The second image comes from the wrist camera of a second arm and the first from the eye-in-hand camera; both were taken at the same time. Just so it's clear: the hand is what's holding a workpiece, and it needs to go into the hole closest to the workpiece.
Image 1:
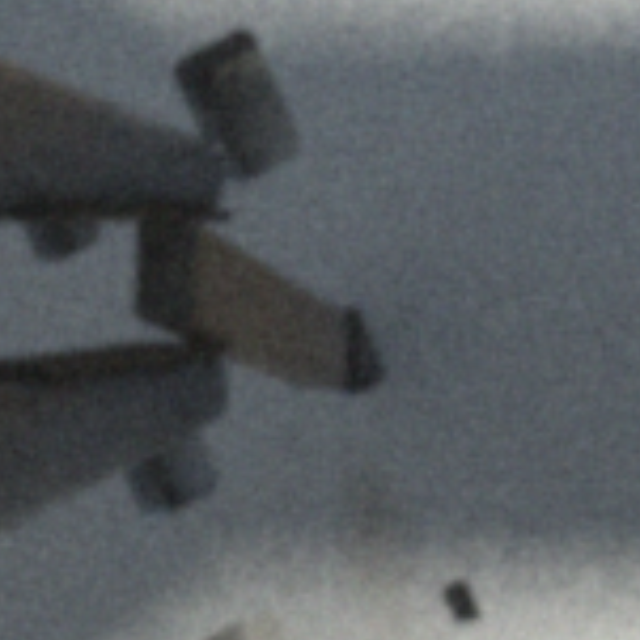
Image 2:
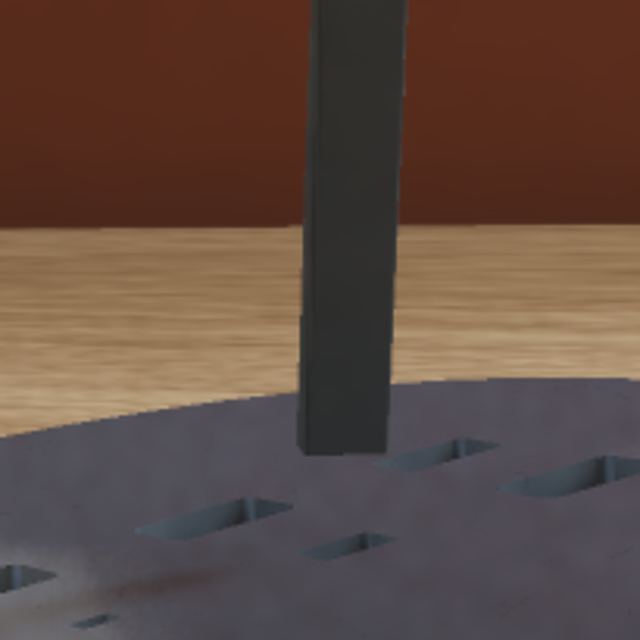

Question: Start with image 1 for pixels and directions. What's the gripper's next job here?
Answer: Tilt the workpiece's rear end 7° toward the bottom of the picture and 6° away from the viewer, pivoting on its tip. Turn it 24° anticlockwise, as seen from its rear end. Move the workpiece 0.7 mm toward the bottom of the picture. Then push it straight in.
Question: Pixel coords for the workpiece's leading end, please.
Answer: (320, 349)
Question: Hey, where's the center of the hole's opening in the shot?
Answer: (348, 352)
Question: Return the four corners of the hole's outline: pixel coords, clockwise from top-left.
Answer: (306, 326), (355, 303), (389, 379), (341, 402)
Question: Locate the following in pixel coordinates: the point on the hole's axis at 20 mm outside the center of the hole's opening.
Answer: (287, 363)
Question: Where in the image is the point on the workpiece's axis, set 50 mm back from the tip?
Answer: (182, 278)
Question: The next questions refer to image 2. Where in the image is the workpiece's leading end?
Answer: (341, 448)
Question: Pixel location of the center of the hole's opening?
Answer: (346, 546)
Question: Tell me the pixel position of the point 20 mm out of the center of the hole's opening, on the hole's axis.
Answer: (317, 309)
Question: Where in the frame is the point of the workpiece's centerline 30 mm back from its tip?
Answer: (355, 79)
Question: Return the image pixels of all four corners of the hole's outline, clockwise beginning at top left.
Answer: (292, 553), (366, 531), (401, 538), (326, 561)
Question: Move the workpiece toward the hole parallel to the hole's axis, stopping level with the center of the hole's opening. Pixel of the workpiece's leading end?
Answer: (353, 544)
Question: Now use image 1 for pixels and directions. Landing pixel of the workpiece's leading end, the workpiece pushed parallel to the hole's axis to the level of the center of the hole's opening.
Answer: (344, 345)
